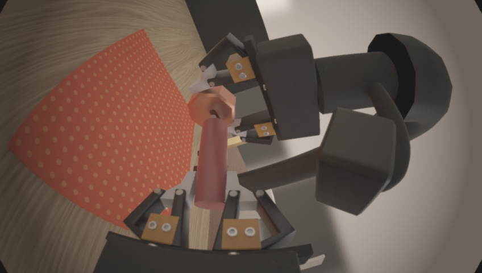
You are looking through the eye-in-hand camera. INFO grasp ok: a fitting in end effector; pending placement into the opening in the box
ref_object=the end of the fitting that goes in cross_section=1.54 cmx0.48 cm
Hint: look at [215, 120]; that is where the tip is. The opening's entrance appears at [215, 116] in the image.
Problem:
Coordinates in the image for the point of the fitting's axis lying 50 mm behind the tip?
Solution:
[212, 170]
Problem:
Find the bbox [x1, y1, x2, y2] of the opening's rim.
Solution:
[209, 109, 221, 123]
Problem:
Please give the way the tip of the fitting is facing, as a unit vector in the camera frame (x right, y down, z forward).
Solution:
[-0.04, -0.78, 0.62]
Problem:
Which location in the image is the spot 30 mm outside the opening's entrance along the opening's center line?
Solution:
[209, 141]
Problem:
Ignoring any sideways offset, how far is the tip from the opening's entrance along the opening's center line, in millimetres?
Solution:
3.4 mm
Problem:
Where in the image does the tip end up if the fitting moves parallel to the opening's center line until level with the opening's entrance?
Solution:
[216, 117]
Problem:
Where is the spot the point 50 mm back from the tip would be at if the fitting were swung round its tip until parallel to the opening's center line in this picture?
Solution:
[204, 168]
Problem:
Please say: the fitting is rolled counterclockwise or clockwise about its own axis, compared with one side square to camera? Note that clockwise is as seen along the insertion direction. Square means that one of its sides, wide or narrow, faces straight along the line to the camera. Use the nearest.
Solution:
counterclockwise
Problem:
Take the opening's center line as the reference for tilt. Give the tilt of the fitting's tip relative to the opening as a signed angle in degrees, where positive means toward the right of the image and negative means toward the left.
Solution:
-7°
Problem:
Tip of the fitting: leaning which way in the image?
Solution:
Left
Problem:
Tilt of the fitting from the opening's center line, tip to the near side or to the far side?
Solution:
near side
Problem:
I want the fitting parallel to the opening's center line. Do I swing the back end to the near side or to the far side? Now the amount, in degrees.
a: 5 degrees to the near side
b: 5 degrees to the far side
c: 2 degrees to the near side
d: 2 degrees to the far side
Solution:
c
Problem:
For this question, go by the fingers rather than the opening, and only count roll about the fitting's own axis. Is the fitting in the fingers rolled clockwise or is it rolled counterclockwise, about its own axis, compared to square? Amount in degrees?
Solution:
counterclockwise, 16 degrees
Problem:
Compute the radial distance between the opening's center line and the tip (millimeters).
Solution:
1.6 mm
